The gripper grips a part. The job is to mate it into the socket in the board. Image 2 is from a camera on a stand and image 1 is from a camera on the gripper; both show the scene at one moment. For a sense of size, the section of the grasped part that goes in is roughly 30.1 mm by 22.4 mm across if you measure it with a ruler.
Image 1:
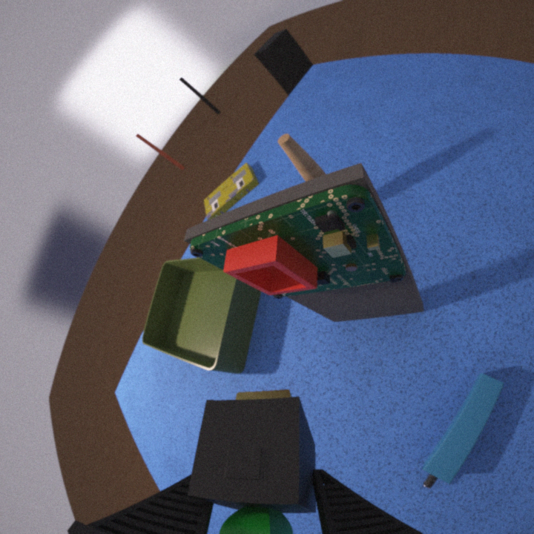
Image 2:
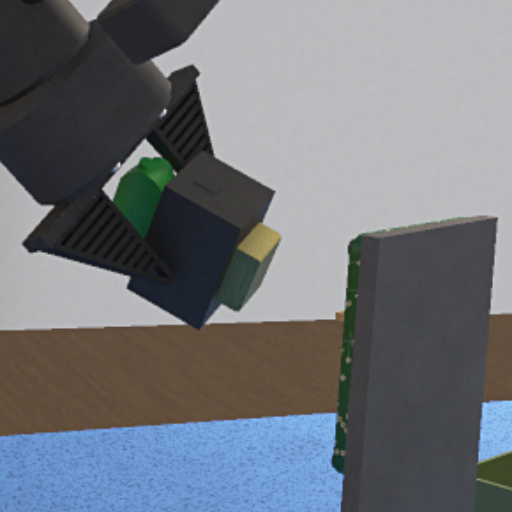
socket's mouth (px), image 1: (271, 280)
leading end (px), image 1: (270, 405)
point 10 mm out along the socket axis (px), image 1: (270, 299)
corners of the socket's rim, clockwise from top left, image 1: (234, 273), (273, 265), (306, 287), (270, 292)
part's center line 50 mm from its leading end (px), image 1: (263, 514)
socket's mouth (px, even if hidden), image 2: (394, 296)
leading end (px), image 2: (260, 274)
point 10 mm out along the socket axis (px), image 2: (373, 292)
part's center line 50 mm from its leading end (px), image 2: (159, 216)
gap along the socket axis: 62 mm
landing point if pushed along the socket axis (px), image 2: (387, 296)
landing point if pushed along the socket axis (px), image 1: (281, 278)
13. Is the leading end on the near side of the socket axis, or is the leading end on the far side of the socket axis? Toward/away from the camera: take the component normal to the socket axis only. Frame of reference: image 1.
near side
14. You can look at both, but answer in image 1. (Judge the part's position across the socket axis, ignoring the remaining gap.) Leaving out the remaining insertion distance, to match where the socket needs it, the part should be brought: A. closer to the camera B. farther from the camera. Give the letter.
B
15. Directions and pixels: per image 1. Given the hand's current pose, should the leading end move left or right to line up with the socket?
left
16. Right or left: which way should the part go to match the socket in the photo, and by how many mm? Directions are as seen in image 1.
Left, 5 mm
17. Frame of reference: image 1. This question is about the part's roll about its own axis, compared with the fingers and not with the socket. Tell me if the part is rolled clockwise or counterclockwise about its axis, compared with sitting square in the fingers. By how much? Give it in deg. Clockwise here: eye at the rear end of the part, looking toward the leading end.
counterclockwise, 18°
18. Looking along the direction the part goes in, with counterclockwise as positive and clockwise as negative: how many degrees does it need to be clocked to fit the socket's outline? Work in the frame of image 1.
20°
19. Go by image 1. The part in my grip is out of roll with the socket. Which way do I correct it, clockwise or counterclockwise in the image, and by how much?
Counterclockwise, by 20°.
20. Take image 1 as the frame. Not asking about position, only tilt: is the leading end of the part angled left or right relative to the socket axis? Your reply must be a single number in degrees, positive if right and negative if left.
-1
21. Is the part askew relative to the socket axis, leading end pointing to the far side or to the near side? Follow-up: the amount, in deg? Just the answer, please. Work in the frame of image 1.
far side, 31°
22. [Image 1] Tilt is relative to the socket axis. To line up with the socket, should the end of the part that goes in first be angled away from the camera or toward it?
toward
